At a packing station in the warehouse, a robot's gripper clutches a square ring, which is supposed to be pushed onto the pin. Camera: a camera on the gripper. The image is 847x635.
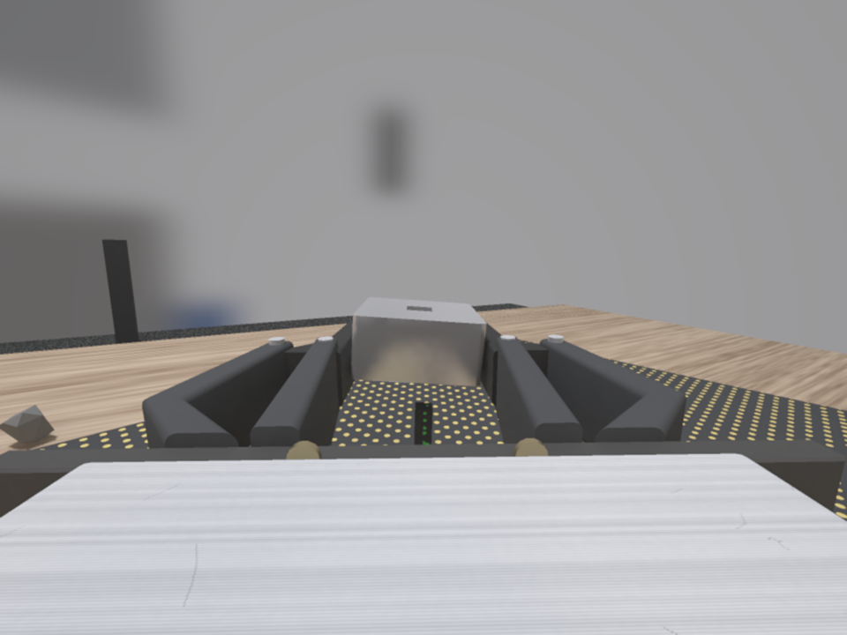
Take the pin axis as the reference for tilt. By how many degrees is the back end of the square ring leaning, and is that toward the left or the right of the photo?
3°, toward the right.
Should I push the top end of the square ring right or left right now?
Left
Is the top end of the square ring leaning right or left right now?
Right
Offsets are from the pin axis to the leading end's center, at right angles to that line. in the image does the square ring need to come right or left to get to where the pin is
right
